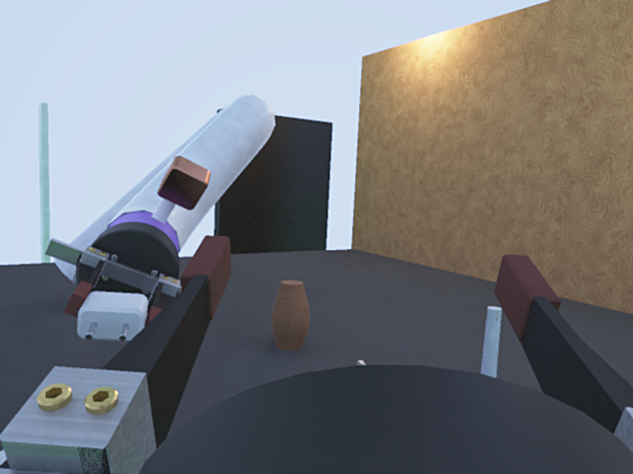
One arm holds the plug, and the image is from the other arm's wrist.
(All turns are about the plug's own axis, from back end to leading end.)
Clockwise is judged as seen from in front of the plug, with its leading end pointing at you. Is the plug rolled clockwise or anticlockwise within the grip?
anticlockwise
